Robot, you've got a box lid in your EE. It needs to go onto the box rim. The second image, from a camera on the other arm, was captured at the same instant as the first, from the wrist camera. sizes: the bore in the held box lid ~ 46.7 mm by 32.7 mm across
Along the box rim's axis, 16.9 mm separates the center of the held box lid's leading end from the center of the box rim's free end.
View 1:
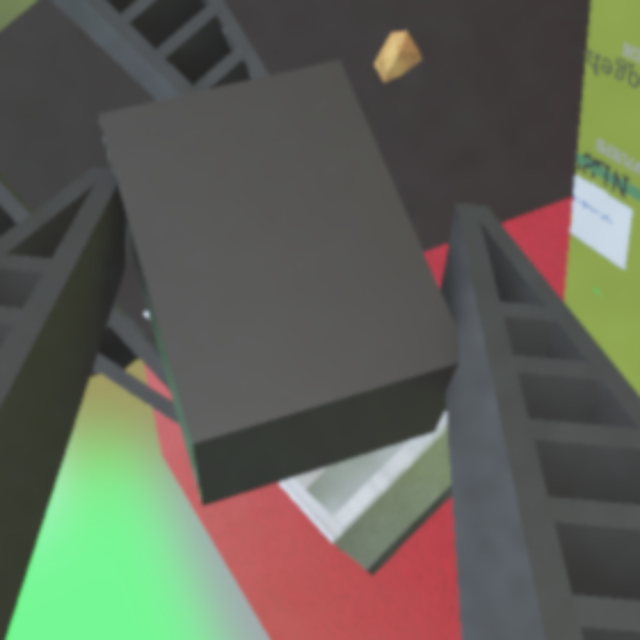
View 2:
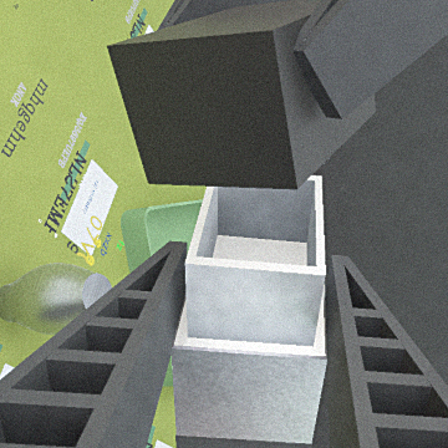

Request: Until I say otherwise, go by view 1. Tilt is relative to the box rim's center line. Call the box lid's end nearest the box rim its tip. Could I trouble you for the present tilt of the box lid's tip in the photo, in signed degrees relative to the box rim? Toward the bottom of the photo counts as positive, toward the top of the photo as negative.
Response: +4°
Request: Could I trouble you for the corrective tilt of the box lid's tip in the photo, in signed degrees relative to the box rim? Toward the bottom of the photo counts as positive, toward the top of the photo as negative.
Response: -4°
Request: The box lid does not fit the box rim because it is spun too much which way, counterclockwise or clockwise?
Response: clockwise
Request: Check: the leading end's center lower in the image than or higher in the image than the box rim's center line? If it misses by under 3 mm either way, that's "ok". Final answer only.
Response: lower
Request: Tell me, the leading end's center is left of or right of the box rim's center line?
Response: right
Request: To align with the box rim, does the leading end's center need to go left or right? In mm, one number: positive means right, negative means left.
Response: -2.0
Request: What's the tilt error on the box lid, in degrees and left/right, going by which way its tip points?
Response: 16° left
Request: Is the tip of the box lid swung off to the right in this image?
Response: No.
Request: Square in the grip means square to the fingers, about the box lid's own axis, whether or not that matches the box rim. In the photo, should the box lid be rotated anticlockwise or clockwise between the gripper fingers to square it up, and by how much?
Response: It should be rotated 23° clockwise between the fingers.
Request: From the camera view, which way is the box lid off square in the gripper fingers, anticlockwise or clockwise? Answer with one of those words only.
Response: anticlockwise
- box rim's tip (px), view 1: (285, 334)
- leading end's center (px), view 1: (270, 320)
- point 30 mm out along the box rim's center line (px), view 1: (235, 266)
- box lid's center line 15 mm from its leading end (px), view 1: (272, 277)
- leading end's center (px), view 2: (272, 145)
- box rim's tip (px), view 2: (262, 213)
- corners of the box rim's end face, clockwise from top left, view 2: (212, 165), (321, 176), (325, 275), (185, 263)
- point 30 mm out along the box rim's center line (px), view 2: (270, 98)
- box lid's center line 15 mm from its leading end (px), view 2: (261, 81)
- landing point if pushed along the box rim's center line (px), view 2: (267, 205)
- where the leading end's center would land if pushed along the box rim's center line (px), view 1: (296, 355)
